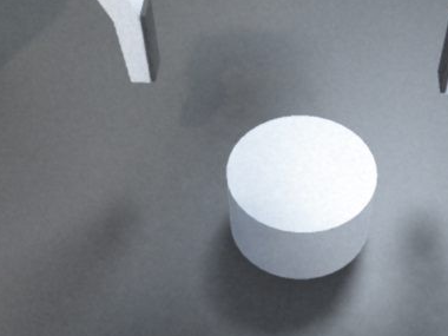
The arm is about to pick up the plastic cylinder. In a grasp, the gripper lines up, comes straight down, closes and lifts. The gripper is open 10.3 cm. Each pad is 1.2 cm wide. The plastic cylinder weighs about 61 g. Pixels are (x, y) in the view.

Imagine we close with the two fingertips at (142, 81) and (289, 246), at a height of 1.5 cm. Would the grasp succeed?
No
